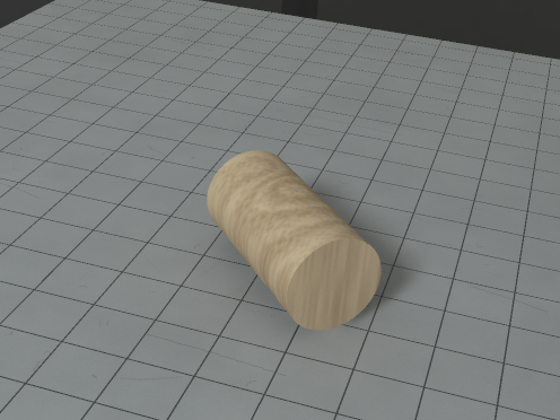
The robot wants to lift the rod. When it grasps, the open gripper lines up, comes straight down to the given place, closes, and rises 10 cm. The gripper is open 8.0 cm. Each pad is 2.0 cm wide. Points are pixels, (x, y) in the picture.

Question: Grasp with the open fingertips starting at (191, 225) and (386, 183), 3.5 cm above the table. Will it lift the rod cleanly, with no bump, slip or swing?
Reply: No
